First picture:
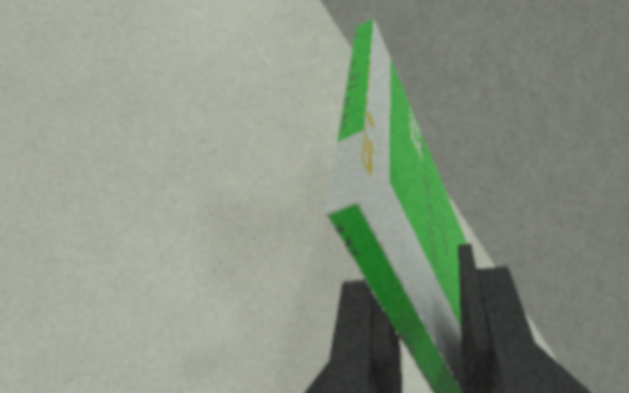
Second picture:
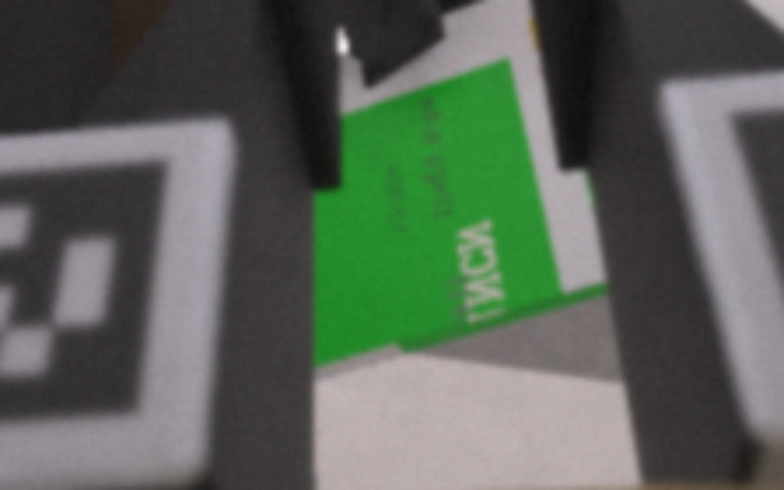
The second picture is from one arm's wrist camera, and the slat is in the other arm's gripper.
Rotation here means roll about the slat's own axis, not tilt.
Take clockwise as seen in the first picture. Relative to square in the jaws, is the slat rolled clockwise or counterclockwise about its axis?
Counterclockwise

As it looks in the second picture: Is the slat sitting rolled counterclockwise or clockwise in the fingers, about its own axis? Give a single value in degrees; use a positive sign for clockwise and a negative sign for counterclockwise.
18

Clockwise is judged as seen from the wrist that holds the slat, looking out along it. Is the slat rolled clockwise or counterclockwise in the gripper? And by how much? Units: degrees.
18 degrees counterclockwise

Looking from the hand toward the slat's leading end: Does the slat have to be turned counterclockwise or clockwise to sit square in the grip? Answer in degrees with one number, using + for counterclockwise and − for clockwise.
-18
